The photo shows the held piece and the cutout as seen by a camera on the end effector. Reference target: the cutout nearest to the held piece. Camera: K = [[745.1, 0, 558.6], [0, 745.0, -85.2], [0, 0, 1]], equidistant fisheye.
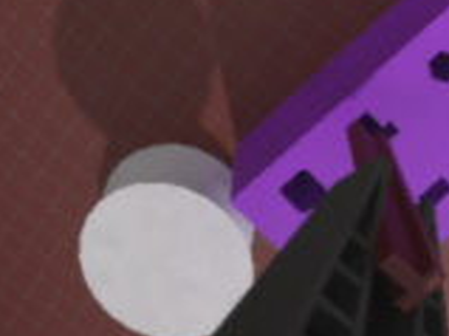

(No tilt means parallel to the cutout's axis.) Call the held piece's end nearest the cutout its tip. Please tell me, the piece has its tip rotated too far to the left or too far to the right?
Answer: Too far to the right.

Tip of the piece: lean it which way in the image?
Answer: Left

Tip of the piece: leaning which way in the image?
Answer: Right

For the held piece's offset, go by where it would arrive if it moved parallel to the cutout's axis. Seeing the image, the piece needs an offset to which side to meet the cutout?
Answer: The right

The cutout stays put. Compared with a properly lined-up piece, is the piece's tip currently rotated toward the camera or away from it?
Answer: The tip is rotated 2° away from the camera.

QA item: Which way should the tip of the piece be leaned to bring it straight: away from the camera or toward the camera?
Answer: The tip should be leaned 2° toward the camera.

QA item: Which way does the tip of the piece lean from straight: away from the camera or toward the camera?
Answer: The tip leans 2° away from the camera.

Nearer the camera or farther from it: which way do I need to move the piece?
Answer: Farther from it.
